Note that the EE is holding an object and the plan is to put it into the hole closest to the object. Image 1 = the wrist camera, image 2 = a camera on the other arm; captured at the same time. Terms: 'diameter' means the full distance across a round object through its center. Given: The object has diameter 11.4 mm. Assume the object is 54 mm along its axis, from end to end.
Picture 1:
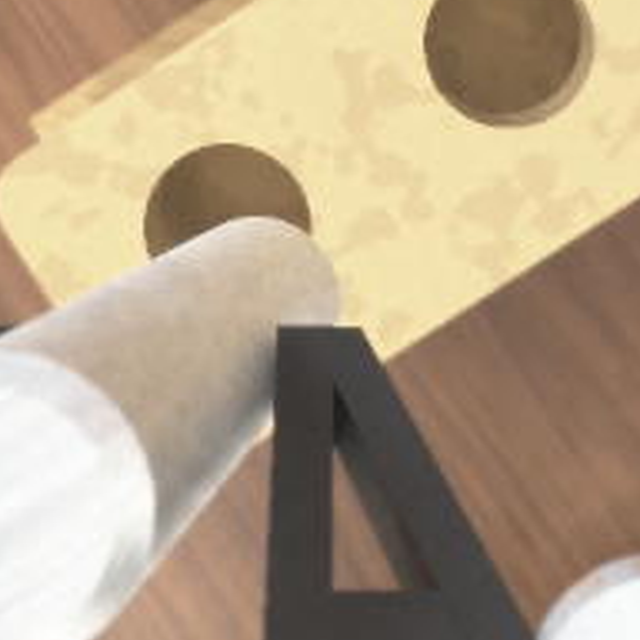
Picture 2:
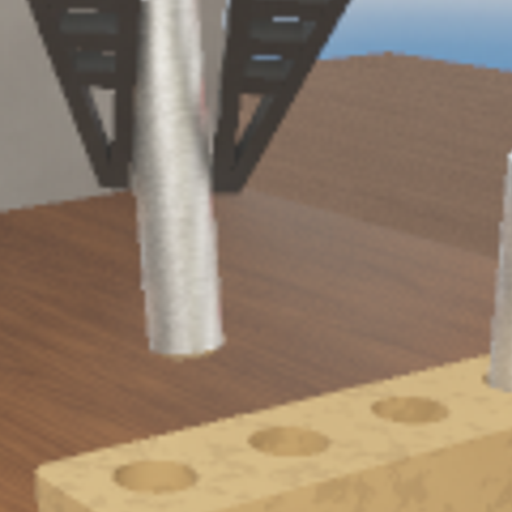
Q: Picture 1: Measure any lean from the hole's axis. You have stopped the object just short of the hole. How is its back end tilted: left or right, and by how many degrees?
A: Left, 5°

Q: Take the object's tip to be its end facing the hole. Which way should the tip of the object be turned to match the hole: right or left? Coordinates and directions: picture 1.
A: Left

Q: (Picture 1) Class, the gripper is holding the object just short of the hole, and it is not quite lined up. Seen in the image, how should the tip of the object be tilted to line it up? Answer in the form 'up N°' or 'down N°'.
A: up 4°

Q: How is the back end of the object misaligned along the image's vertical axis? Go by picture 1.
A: Tilted up

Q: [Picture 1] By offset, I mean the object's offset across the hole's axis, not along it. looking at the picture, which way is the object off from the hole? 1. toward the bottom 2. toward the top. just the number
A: 1

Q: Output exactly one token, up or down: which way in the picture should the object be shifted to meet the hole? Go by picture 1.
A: up

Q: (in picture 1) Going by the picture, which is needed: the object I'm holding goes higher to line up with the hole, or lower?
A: higher

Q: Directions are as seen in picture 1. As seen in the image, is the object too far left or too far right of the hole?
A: Too far right
